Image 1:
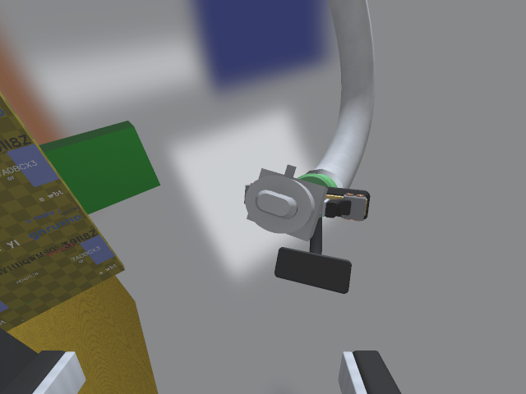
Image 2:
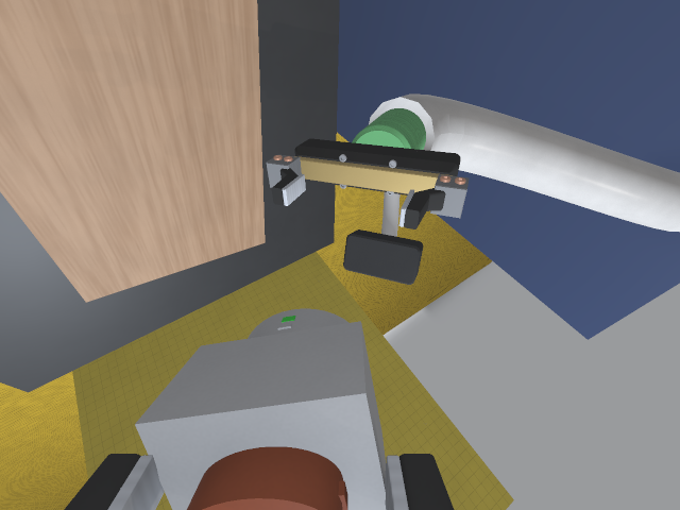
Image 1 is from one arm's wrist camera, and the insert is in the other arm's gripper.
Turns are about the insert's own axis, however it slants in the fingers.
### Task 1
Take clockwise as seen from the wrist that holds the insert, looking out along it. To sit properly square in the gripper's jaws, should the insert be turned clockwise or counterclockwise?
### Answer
clockwise
